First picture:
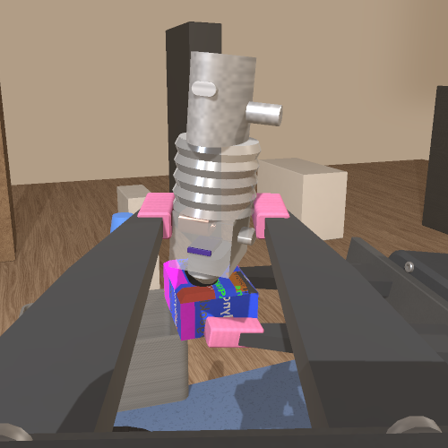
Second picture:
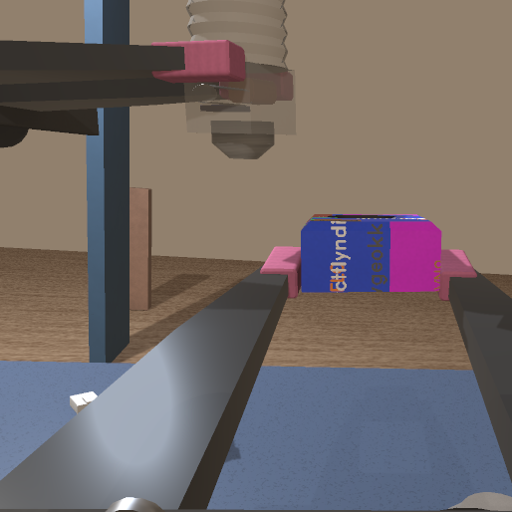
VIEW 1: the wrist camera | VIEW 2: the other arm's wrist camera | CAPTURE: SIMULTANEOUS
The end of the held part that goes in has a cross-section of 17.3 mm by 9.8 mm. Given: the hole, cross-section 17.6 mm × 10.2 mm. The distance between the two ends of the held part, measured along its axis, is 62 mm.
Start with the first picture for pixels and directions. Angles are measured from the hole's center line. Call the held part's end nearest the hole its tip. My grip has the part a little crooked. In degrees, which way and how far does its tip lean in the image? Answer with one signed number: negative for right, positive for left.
4°
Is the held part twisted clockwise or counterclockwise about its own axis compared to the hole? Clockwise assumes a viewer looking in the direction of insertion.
clockwise
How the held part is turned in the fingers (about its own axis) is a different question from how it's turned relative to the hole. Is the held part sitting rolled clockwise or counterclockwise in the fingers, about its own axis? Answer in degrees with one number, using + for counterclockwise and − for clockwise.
-17
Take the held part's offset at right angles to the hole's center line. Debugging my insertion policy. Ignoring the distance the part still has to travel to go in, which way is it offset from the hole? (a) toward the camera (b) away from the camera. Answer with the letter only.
a
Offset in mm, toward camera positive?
30.4 mm
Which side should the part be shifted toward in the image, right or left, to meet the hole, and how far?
Left, 2.5 mm
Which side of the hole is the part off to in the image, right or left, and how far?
Right, 2.5 mm
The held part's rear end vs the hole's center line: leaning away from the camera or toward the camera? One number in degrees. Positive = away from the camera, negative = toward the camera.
1
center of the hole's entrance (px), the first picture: (200, 275)
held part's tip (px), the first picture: (208, 278)
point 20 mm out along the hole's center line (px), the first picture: (200, 222)
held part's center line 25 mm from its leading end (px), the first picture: (214, 195)
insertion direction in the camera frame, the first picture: [-0.02, 0.95, 0.32]
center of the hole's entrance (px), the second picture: (361, 216)
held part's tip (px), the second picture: (243, 158)
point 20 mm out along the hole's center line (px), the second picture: (362, 136)
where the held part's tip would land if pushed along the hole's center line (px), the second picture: (245, 214)
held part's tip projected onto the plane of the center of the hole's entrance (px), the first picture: (208, 321)
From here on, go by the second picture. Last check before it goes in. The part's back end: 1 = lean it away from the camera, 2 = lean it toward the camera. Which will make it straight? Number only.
1
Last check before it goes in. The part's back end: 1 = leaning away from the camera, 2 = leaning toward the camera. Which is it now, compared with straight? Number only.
2
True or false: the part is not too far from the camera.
False
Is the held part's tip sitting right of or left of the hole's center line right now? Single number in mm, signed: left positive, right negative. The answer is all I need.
29.6
